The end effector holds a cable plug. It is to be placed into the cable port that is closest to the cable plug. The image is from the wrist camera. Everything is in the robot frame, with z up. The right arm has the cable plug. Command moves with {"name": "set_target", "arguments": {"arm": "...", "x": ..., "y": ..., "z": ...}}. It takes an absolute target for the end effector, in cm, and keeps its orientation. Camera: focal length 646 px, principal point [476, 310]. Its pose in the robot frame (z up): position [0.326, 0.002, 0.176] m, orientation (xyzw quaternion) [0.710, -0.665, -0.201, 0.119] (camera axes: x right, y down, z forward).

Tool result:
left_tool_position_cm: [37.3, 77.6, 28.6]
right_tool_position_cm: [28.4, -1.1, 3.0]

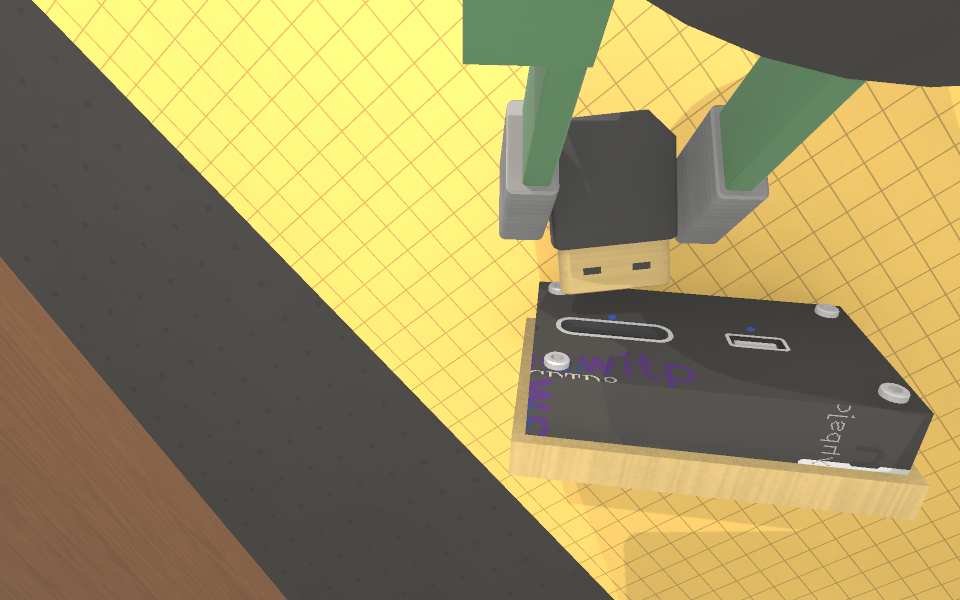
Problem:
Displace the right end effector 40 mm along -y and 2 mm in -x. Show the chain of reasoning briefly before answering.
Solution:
Now at [28.4, -1.1, 3.0]
Move by [-0.2, -4.0, 0.0]
x: 28.4 - 0.2 = 28.2
y: -1.1 - 4.0 = -5.1
z: 3.0 + 0.0 = 3.0
Final answer: {"name": "set_target", "arguments": {"arm": "right", "x": 28.2, "y": -5.1, "z": 3.0}}
